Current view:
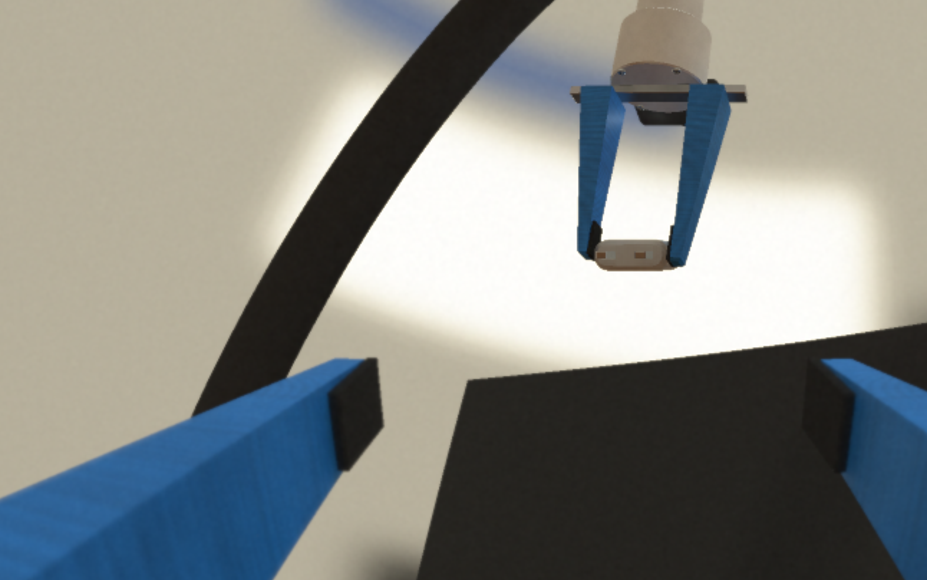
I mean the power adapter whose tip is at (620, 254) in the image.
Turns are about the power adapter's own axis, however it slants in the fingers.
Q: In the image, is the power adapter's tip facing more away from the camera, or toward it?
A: Toward
